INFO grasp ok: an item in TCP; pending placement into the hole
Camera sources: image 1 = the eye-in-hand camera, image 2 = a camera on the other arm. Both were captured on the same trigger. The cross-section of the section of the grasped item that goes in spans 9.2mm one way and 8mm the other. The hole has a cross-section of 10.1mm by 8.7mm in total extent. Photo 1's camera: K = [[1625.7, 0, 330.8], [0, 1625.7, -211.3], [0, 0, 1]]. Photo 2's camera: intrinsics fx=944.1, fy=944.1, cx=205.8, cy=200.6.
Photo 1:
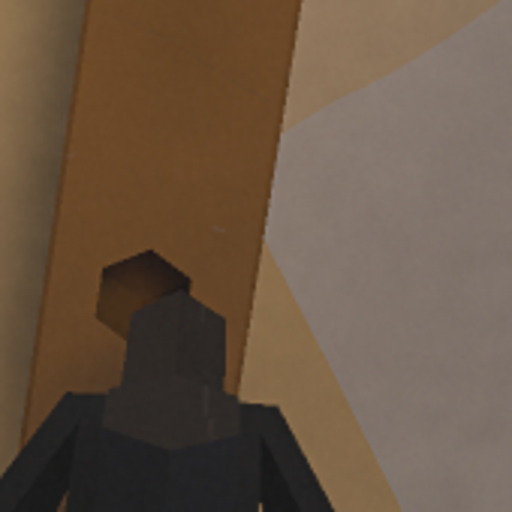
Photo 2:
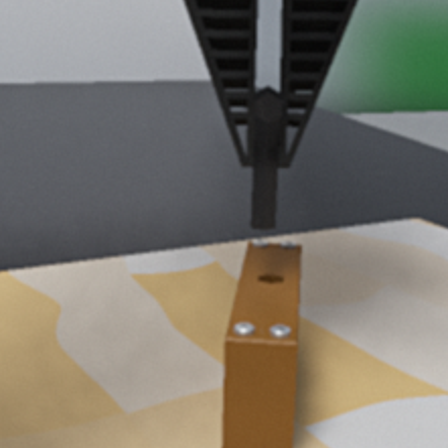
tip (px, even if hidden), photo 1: [176, 339]
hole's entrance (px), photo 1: [143, 298]
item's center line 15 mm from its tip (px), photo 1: [169, 426]
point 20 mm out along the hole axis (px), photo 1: [130, 396]
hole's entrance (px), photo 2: [271, 278]
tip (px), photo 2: [262, 227]
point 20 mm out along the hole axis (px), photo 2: [273, 221]
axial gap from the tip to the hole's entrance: 19 mm
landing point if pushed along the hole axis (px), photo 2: [260, 283]
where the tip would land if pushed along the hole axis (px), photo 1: [183, 251]

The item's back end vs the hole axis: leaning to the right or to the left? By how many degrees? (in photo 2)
0°

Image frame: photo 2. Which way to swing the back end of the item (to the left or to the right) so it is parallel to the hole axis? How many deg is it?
0°

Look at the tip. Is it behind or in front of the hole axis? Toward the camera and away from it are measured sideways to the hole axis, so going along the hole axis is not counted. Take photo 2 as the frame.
in front

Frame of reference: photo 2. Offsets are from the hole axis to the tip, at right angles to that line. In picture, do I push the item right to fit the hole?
Yes

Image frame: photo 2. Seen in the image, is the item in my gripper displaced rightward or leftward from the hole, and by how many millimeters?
Leftward, 3 mm

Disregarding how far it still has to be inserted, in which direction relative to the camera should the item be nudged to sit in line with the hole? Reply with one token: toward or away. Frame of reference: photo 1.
away

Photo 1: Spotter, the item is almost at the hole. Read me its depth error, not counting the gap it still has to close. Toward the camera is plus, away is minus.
+5 mm
